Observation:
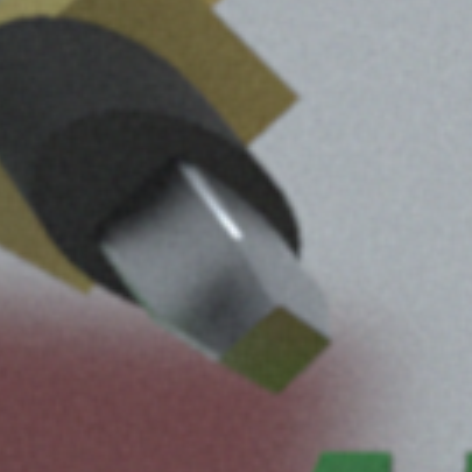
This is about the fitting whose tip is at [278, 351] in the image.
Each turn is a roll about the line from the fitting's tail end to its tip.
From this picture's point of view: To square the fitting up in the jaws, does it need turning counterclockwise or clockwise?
Clockwise

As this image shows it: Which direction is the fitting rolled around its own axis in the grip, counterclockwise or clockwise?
Counterclockwise
